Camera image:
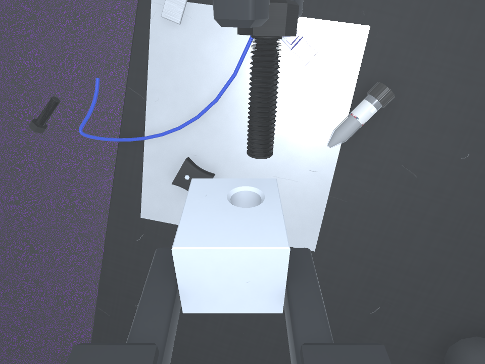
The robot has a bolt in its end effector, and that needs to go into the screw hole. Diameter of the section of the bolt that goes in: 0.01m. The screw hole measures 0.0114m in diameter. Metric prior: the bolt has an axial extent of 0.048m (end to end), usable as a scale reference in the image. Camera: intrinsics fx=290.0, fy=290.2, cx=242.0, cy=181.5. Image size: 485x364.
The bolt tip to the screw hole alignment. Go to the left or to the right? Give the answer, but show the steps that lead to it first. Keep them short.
Tip at (259,154), screw hole at (245,196)
Gap along the axis ≈ 12.4 mm
Pushed straight in, it lands at (258,182)
Its miss has a component of 12.5 px to the right
Scale that way ≈ 2.65 px/mm
Offset = 12.5 / 2.65 = 4.7 mm
Answer: left

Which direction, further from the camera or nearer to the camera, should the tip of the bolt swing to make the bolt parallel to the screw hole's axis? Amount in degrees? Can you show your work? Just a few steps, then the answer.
If it were straight, the bolt would be seen about 64° from end-on
It's seen about 68° from end-on
Its back end leans 68 - 64 = 4° further from the camera, so its tip points nearer to the camera
Answer: 4° further

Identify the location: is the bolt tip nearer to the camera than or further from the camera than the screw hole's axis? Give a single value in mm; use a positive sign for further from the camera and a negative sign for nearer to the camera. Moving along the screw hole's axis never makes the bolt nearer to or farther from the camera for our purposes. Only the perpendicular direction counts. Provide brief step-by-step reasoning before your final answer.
Tip at (259,154), screw hole at (245,196)
Gap along the axis ≈ 12.4 mm
Pushed straight in, it lands at (258,182)
Its miss has a component of 14.0 px further from the camera
Scale that way ≈ 1.45 px/mm
Offset = 14.0 / 1.45 = 9.7 mm
Answer: +9.7
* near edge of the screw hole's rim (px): (245,205)
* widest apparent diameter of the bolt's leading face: 26 px
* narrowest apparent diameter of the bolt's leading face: 10 px
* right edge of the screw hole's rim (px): (261,196)
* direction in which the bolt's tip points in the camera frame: [-0.03, 0.88, 0.47]
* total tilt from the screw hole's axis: 4°
